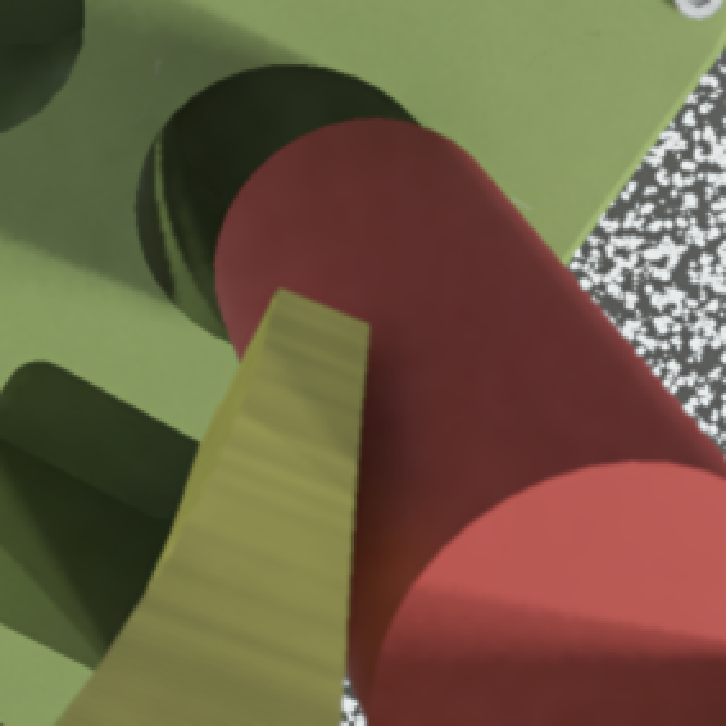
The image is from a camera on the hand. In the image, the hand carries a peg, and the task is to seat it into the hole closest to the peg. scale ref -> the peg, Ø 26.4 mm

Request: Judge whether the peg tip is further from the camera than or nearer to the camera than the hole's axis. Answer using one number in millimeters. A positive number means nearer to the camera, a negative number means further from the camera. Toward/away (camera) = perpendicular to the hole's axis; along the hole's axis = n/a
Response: -1.2
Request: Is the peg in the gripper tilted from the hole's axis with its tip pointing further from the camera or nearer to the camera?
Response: Further
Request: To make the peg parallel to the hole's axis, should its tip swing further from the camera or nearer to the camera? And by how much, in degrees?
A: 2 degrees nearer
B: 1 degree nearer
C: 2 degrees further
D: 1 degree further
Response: A
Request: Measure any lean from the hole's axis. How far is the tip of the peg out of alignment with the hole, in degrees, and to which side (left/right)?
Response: 13 degrees, left
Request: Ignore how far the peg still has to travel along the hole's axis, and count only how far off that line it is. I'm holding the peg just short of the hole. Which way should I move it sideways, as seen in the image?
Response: Left.
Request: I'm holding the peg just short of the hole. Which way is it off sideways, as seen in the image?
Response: Right.
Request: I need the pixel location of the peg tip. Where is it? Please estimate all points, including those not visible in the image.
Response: (365, 261)
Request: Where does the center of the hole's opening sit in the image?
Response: (294, 214)
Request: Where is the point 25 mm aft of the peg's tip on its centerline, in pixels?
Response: (437, 387)
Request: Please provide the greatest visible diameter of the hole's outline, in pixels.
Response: 316
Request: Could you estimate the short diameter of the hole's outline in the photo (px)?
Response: 291
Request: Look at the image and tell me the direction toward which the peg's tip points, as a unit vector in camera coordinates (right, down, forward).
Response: [-0.29, -0.31, 0.91]
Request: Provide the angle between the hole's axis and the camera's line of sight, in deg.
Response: 22
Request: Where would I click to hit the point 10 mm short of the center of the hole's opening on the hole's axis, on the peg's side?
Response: (288, 257)
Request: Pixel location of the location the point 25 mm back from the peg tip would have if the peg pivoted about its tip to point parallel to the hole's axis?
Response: (361, 394)
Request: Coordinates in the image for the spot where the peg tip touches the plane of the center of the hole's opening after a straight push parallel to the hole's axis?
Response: (366, 232)
